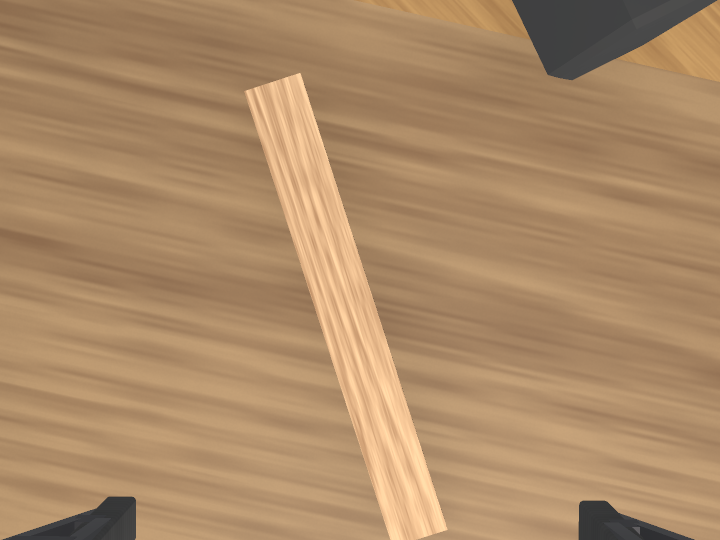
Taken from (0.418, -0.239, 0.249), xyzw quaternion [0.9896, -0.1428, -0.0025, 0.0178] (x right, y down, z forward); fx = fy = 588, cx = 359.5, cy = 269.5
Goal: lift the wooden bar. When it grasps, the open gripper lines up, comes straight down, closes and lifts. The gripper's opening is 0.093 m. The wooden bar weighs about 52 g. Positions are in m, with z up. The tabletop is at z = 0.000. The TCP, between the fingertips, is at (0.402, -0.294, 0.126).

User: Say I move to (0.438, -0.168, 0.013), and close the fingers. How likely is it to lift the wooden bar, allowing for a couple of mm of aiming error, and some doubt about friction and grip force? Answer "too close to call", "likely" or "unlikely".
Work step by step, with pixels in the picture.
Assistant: Open fingertips: (240, 60) and (475, 63)
Their height above the table: 0.013 m
Way in: clear.
Between the pads: nothing. They close 0.003 m to the side of it.
Answer: unlikely

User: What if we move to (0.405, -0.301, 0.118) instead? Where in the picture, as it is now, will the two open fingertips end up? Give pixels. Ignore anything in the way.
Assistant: (177, 527) and (589, 531)

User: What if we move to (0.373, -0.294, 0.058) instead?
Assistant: (133, 446) and (416, 448)
